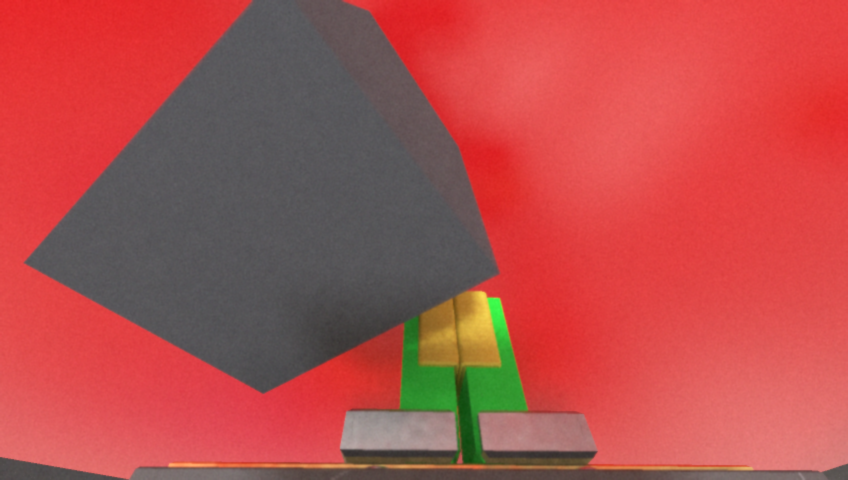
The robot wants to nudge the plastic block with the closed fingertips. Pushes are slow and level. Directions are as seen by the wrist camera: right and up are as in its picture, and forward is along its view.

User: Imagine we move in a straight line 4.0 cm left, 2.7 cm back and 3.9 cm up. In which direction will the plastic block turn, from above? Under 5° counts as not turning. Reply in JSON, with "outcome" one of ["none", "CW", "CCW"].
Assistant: {"outcome": "CW"}
